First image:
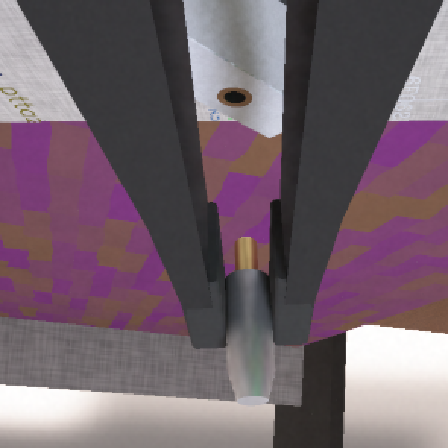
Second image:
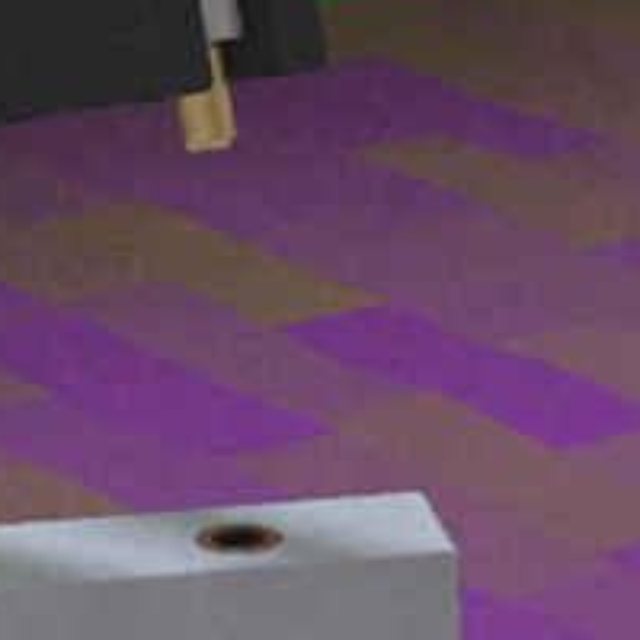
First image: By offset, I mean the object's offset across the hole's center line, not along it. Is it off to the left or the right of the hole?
right
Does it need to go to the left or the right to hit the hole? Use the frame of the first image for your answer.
left
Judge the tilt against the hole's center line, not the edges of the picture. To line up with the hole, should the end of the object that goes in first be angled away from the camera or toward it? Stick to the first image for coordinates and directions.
toward
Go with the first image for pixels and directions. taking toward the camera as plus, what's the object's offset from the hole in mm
+6 mm
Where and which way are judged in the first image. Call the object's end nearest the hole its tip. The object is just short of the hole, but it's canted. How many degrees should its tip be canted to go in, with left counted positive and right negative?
-4.6°
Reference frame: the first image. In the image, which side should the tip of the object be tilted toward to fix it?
Right
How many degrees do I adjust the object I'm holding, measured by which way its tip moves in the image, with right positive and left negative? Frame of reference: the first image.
4.6°
